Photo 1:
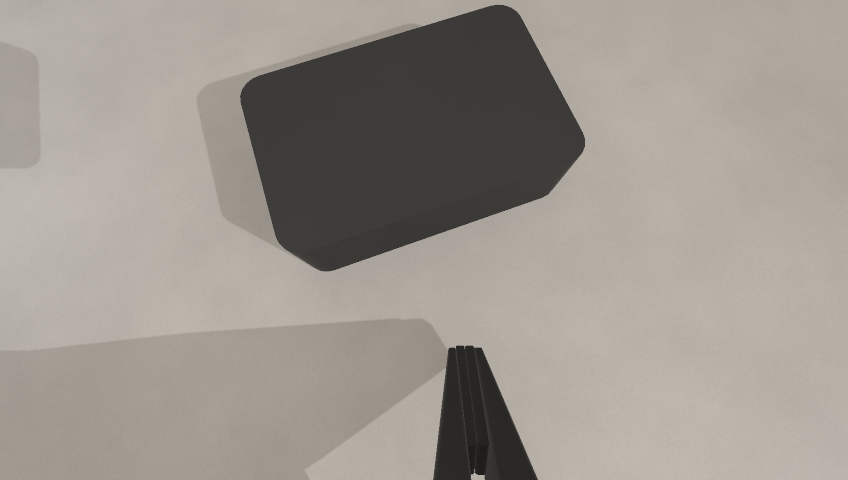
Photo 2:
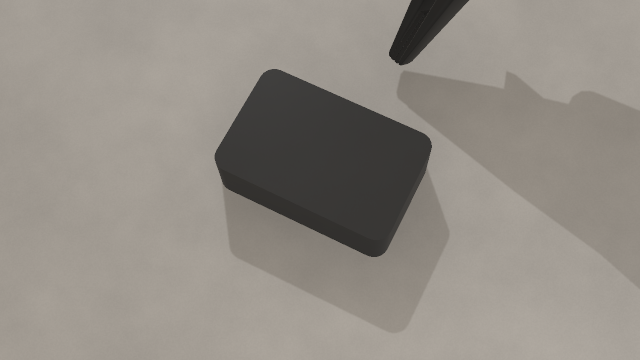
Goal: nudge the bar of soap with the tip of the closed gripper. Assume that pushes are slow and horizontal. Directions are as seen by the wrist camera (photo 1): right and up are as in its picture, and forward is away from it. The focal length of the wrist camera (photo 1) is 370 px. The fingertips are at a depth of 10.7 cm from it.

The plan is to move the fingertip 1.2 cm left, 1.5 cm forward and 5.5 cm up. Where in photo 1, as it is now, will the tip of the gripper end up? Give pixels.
(423, 176)

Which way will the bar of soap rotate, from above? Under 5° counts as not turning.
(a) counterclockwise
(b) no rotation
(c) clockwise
b

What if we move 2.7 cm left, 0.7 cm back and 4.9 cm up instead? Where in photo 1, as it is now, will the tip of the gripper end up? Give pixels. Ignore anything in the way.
(367, 186)

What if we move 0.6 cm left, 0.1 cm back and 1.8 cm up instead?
(443, 297)

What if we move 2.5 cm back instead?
(476, 395)

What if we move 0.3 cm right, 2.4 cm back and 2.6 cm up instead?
(491, 277)
